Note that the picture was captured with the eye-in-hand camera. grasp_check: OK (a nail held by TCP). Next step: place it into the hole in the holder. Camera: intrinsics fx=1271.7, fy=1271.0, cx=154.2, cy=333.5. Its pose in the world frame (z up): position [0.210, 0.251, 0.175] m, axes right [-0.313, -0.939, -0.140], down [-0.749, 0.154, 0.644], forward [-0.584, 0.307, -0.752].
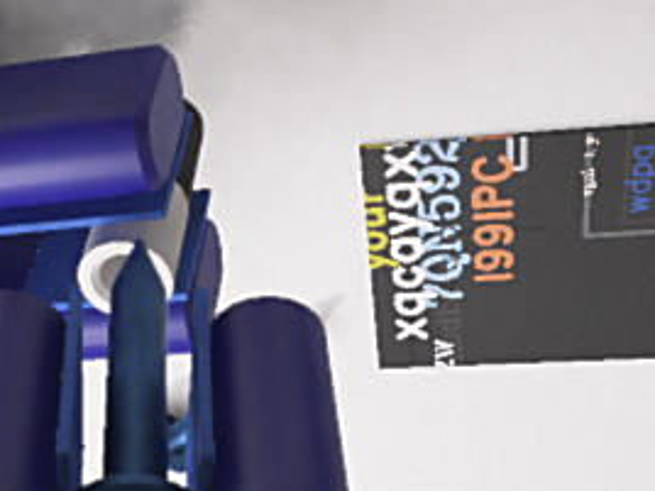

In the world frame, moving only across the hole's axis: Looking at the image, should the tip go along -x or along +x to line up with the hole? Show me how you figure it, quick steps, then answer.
Move right ≈ -0.4 mm, along [-0.50, -0.86, 0.00]
Move farther from the camera ≈ 7.0 mm, along [-0.86, 0.50, -0.01]
x: -0.4 × -0.5 + 7.0 × -0.86 = -5.8 mm
=> -x
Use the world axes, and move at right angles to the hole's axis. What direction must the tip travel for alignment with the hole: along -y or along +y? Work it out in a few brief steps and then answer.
Move right ≈ -0.4 mm, along [-0.50, -0.86, 0.00]
Move farther from the camera ≈ 7.0 mm, along [-0.86, 0.50, -0.01]
y: -0.4 × -0.86 + 7.0 × 0.5 = 3.8 mm
=> +y
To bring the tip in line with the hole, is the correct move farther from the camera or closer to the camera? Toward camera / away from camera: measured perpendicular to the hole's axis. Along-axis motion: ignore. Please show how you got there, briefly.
Tip at [139, 241], hole at [125, 281]
Gap along the axis ≈ 1.6 mm
Pushed straight in, it lands at [141, 232]
Its miss has a component of 51.1 px closer to the camera
Scale that way ≈ 7.35 px/mm
Offset = 51.1 / 7.35 = 7.0 mm
=> farther
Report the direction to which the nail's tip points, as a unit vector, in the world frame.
[0.06, 0.12, -0.99]
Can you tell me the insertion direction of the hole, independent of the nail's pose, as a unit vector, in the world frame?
[0.01, 0.00, -1.00]
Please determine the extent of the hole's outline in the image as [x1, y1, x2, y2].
[97, 258, 153, 302]
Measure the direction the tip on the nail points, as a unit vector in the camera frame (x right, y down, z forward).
[0.00, -0.66, 0.75]
